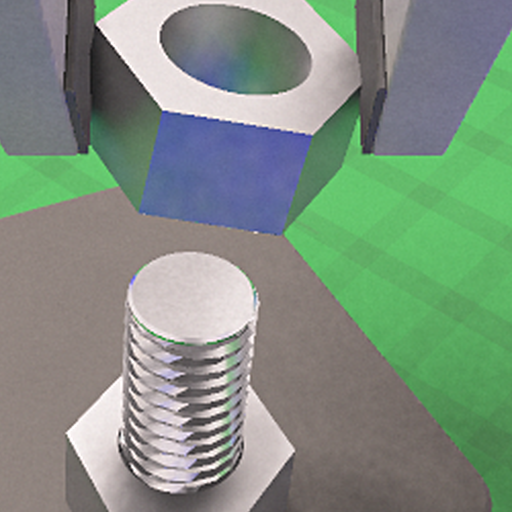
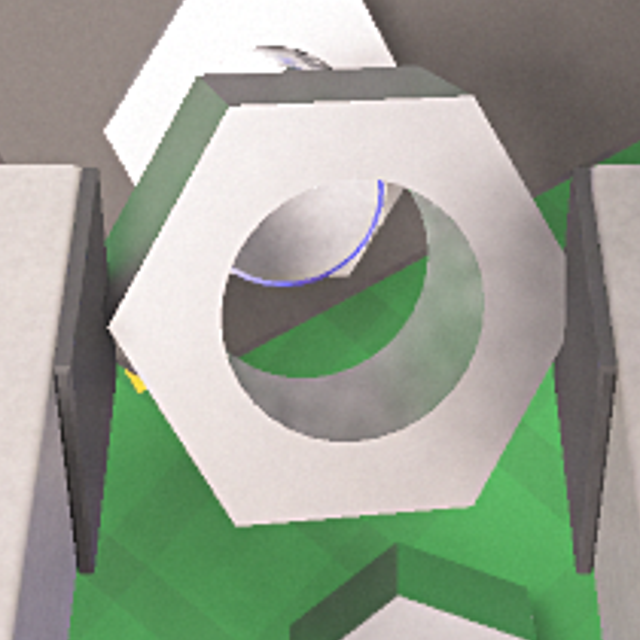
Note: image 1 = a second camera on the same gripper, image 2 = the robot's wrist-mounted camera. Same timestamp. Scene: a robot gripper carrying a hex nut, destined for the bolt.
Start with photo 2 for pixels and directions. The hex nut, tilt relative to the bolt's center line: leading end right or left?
left
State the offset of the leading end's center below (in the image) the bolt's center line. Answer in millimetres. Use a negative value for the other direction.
0.5
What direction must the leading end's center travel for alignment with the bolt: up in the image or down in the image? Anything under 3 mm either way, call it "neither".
neither
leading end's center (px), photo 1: [209, 148]
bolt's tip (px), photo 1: [192, 293]
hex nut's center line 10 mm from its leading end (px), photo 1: [229, 75]
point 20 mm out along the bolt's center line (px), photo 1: [203, 160]
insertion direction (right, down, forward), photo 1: [-0.07, 0.83, 0.56]
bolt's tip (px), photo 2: [285, 190]
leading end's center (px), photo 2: [309, 259]
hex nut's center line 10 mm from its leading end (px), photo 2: [341, 296]
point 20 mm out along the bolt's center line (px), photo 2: [299, 246]
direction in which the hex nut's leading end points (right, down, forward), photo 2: [-0.21, -0.14, 0.97]
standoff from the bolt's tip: 22.1 mm
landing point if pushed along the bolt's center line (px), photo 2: [292, 195]
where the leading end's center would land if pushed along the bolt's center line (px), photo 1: [197, 296]
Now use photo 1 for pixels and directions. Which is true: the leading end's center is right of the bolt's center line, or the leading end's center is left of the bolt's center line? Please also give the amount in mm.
right, 0.6 mm
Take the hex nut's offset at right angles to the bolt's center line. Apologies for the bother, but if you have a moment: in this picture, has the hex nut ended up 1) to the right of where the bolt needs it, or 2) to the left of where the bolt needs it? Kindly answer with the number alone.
1
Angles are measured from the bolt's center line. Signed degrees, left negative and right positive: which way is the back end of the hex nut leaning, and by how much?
+8°
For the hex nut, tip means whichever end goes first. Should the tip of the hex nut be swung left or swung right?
It should be swung right.
